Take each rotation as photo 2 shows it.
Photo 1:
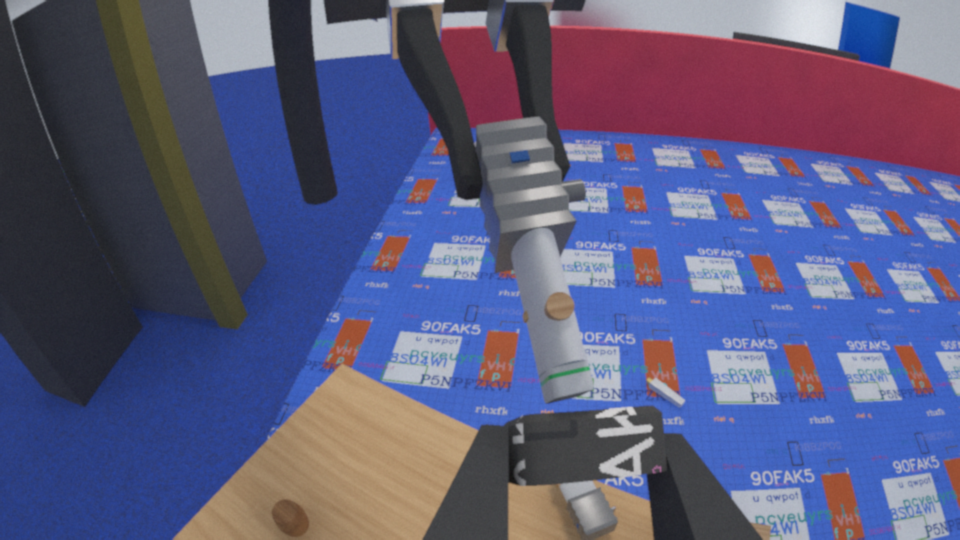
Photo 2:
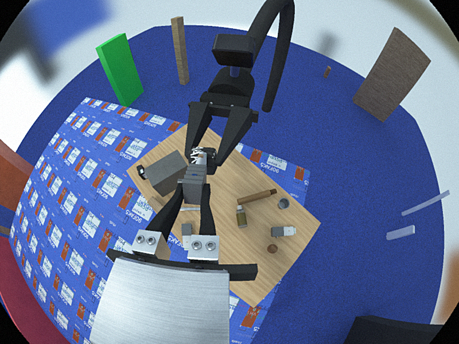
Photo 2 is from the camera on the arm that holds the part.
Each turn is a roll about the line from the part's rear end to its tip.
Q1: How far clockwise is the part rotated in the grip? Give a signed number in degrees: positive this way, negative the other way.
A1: 6
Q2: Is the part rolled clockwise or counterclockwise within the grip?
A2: Clockwise
